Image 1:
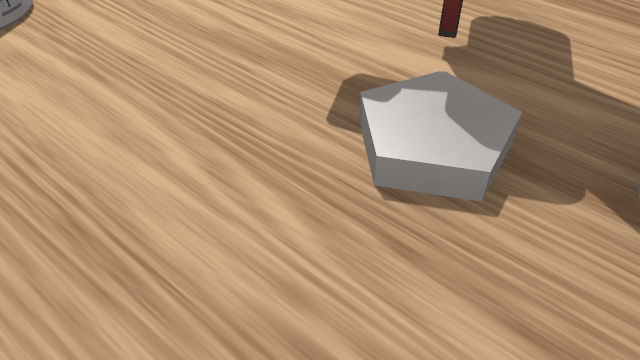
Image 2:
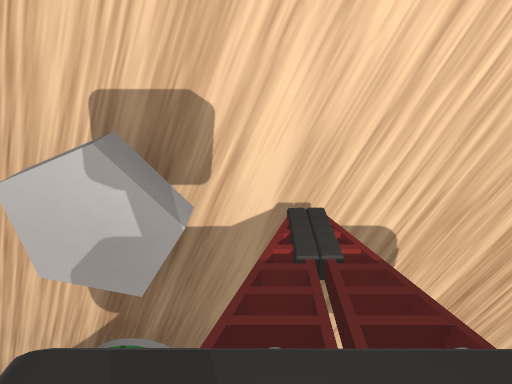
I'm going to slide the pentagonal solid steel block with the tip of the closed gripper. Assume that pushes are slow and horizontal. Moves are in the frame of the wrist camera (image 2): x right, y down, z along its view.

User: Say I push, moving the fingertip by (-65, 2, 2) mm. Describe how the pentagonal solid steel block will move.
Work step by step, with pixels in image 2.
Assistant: The push goes from (305, 217) to (158, 222).
In image 2, it goes mostly left.
The center of mass is at (102, 221). Projected to the push's height, it's at (97, 225).
The push's line passes through the center of mass.
Pushing left, through the center of mass, slides it with almost no turn.
Answer: It slides along with almost no turn.

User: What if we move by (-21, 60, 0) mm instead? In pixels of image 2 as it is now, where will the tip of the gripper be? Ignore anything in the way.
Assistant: (255, 354)
